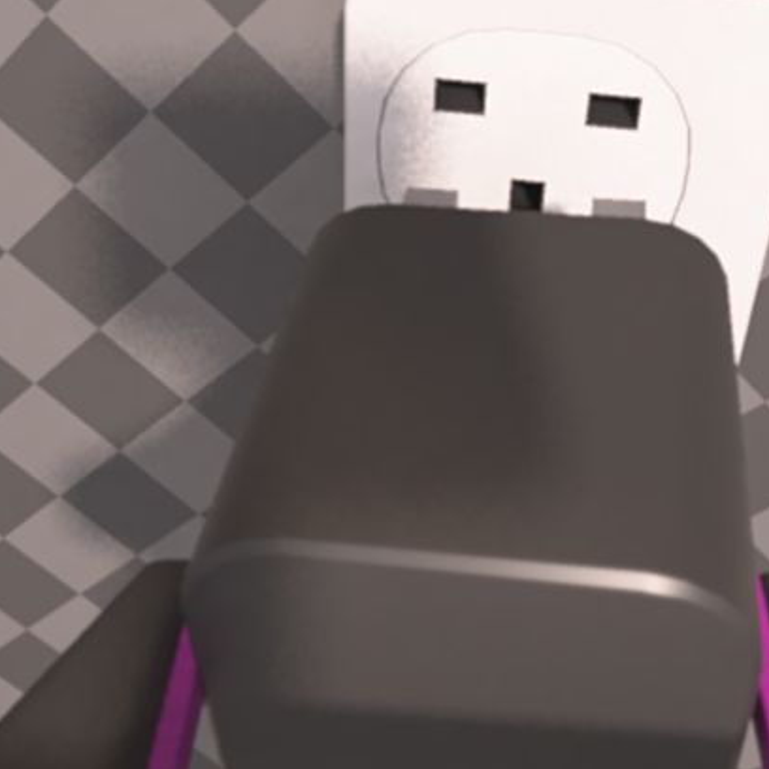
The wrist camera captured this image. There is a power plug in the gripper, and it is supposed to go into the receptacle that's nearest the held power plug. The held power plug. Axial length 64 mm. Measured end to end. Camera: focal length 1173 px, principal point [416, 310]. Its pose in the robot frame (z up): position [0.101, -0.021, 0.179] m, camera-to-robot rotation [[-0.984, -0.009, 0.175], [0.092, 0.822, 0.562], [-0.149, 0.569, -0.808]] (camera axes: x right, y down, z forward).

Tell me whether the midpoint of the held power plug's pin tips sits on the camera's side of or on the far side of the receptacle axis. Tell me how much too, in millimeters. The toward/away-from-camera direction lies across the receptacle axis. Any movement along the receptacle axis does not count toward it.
camera's side, 2.3 mm
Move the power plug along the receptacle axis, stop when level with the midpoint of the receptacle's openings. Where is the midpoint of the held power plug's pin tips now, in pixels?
[539, 150]
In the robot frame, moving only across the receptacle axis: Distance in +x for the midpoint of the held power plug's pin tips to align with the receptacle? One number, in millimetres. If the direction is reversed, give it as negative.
1.5
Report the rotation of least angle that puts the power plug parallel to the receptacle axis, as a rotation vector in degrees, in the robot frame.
[4, 0, 0]
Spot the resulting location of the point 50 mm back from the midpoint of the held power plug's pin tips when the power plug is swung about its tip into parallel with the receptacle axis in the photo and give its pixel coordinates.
[480, 569]
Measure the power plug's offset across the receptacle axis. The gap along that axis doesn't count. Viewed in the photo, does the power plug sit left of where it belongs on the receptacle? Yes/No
No
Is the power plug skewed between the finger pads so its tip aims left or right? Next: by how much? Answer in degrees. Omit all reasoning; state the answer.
right, 6 degrees
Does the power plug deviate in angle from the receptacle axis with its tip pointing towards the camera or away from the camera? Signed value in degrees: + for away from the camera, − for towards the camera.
-4
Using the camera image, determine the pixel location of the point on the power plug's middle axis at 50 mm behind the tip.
[480, 592]
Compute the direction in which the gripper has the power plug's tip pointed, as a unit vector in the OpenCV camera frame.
[0.15, -0.62, 0.77]
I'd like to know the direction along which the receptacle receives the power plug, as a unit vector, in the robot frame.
[0.00, 0.00, -1.00]
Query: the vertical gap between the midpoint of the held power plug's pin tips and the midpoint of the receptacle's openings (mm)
32.3 mm
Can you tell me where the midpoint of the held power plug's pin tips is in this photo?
[522, 269]
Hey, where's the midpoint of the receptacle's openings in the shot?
[530, 163]
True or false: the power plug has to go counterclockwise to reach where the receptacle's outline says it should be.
False.
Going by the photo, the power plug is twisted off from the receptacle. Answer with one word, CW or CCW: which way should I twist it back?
CW
